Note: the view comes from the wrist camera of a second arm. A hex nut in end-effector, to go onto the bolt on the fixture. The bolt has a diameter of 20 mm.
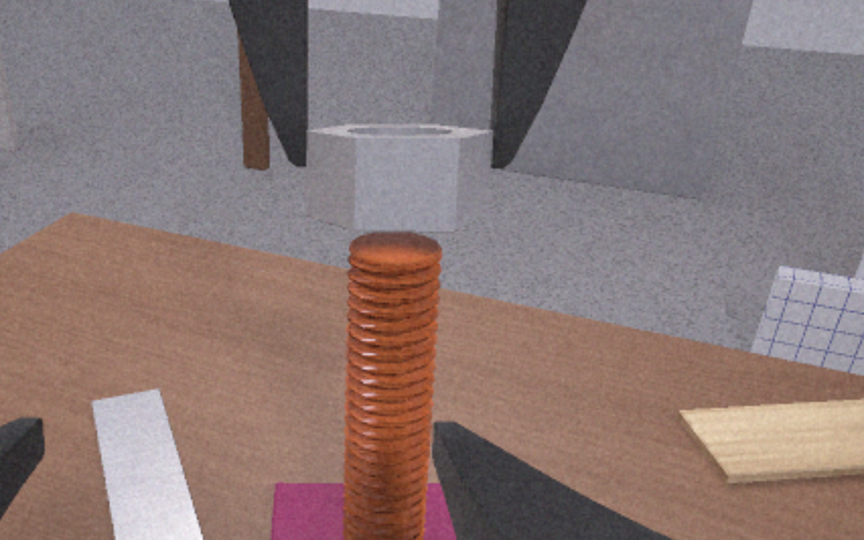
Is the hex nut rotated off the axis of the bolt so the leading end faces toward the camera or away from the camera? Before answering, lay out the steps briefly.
If it were straight, the hex nut would be seen about 73° from end-on
It's seen about 80° from end-on
Its back end leans 80 - 73 = 7° away from the camera, so its leading end points toward the camera
Answer: Toward

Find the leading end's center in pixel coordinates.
(396, 216)

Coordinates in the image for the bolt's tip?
(395, 244)

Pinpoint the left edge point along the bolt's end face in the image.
(351, 243)

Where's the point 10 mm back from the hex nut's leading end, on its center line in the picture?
(398, 166)

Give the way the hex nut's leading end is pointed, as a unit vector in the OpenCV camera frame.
[0.00, 0.95, 0.30]

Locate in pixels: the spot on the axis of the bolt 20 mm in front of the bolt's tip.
(399, 147)

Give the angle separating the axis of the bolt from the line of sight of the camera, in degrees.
72

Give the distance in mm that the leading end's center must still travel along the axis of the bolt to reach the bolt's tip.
6.2 mm

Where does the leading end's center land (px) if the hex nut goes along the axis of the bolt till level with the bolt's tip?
(395, 246)

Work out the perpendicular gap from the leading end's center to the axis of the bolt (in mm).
0.9
